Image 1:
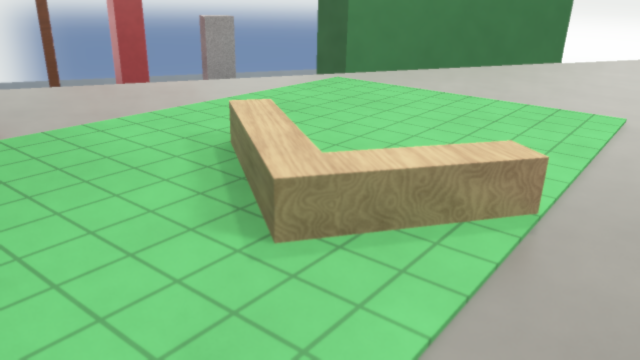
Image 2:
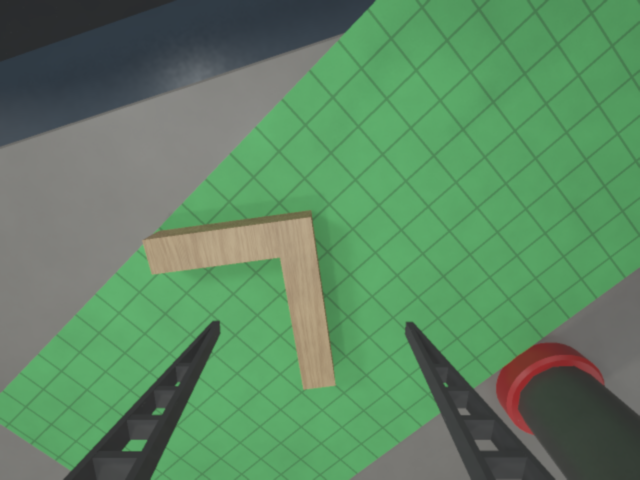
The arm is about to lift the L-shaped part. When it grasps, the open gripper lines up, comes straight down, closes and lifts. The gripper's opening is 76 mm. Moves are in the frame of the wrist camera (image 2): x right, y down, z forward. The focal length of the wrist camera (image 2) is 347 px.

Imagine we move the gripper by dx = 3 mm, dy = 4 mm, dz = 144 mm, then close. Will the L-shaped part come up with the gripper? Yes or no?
Yes
